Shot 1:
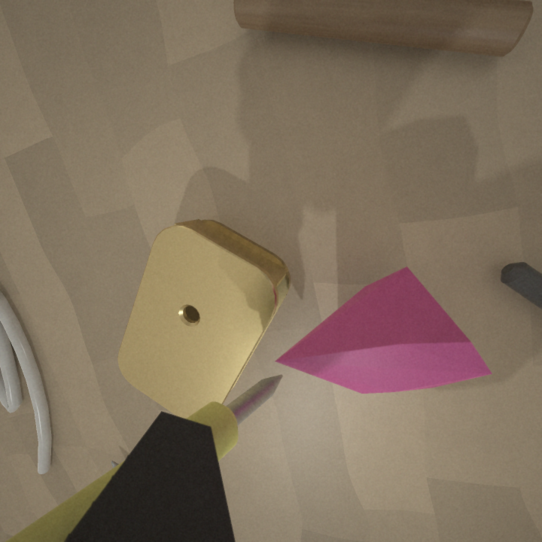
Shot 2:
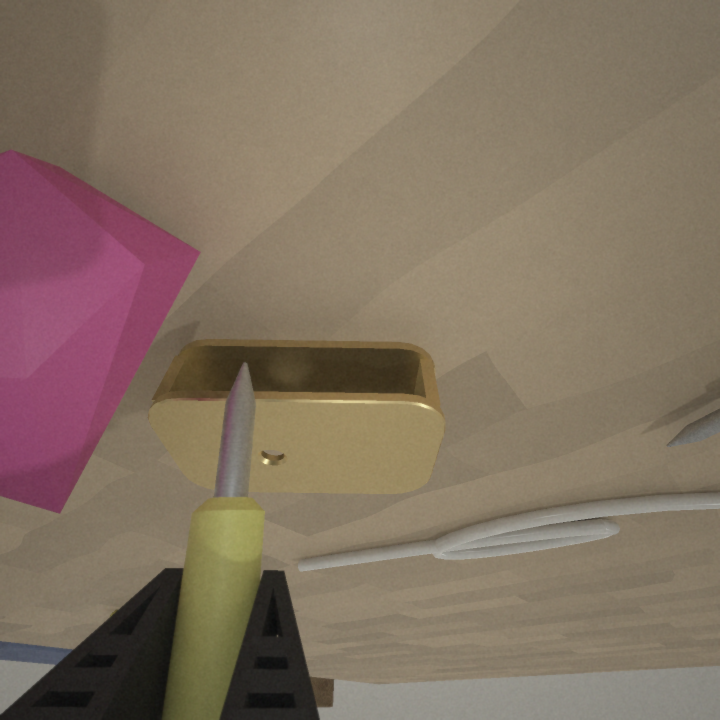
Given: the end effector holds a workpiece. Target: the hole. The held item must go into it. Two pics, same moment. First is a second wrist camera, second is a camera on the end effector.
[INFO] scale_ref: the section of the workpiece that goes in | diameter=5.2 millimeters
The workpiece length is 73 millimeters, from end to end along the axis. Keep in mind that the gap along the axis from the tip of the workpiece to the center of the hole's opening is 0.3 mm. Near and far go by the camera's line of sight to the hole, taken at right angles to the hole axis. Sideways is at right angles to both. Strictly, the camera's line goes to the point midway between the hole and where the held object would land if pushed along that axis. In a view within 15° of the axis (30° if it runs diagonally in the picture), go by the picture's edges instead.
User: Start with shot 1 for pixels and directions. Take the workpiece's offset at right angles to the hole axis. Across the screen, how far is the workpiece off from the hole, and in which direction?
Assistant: 34.3 mm to the right
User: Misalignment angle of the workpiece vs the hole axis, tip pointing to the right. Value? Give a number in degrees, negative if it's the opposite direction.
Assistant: +19
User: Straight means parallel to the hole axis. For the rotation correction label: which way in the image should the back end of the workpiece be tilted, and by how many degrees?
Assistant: Right, 19°
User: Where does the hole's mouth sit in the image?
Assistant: [189, 315]
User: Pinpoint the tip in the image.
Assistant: [281, 375]
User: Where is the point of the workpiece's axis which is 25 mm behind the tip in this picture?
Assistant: [223, 422]
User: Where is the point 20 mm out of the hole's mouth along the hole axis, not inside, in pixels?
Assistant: [145, 348]
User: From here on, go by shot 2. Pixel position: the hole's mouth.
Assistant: [272, 457]
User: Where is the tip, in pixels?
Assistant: [245, 363]
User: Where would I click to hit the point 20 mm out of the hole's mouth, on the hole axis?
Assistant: [255, 540]
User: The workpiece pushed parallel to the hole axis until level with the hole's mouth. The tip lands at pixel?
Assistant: [245, 362]
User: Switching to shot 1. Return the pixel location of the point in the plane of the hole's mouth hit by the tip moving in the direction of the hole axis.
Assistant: [281, 375]
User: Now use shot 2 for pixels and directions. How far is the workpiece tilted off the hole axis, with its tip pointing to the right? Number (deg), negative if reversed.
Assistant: -9
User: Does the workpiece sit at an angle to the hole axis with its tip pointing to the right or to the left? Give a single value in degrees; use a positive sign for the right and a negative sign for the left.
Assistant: -9
